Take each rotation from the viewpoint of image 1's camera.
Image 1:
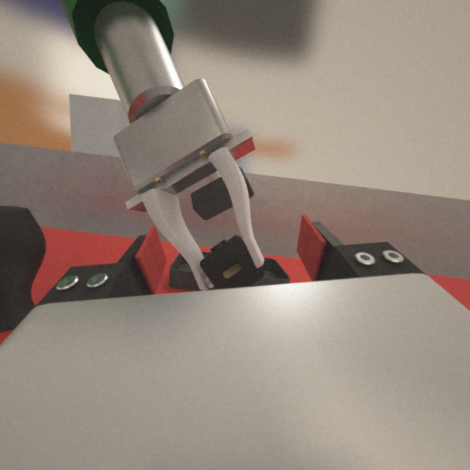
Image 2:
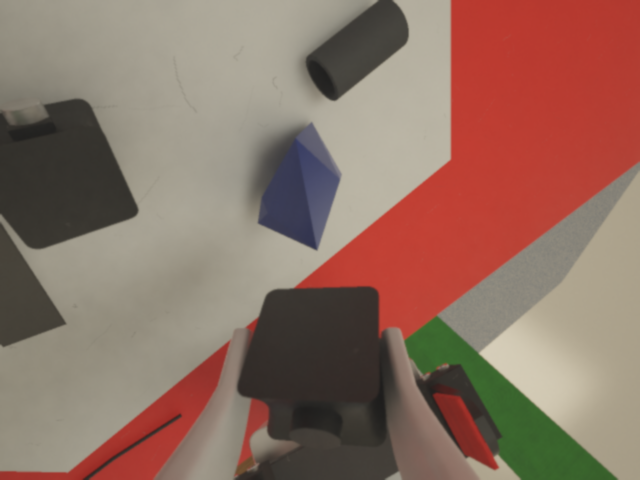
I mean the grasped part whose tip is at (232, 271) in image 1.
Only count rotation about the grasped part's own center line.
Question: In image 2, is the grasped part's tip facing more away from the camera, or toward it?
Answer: away

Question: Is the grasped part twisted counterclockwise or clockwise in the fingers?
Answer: counterclockwise
